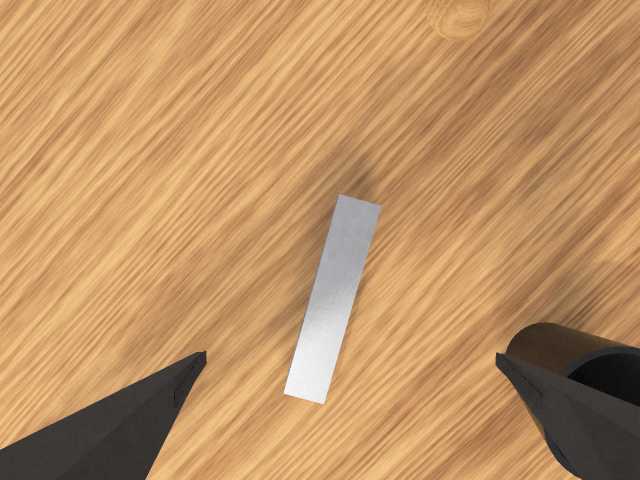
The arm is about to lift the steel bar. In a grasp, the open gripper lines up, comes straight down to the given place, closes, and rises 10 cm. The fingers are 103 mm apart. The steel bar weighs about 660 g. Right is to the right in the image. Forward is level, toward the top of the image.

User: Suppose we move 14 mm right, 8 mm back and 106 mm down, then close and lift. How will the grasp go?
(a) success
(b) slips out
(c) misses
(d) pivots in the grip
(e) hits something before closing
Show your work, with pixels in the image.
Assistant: Open fingertips: (275, 305) and (452, 306)
Their height above the table: 33 mm
Way in: clear.
Between the pads: nothing. They close 7 mm short of it.
Answer: c

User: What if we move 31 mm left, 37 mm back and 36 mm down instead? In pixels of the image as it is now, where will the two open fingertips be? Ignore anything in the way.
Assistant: (158, 409) and (392, 411)

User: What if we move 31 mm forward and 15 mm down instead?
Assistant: (214, 264) and (484, 265)
